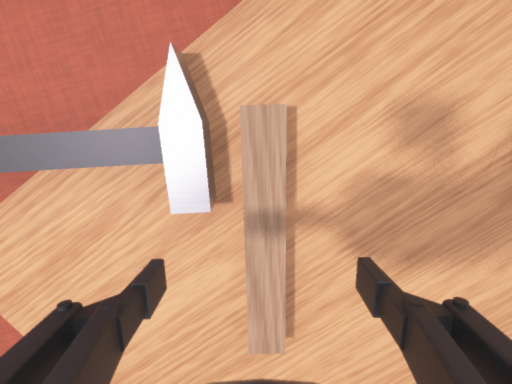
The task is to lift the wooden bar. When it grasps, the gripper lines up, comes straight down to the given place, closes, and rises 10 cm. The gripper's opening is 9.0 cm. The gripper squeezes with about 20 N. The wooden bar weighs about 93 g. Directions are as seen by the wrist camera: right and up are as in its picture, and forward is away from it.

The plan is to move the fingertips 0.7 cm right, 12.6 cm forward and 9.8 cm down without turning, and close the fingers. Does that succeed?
Yes

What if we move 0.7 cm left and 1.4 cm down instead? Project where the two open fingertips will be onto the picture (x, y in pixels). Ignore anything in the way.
(151, 302) and (341, 301)

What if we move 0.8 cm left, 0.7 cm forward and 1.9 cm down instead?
(154, 307) and (335, 305)

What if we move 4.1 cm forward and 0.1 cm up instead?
(187, 252) and (332, 251)

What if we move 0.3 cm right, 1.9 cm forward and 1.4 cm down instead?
(182, 290) and (349, 289)

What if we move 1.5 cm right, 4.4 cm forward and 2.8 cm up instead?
(211, 209) and (354, 208)

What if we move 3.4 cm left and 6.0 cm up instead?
(95, 147) and (284, 144)

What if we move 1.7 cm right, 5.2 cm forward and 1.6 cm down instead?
(217, 275) and (354, 274)

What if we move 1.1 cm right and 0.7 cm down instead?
(188, 288) and (378, 286)
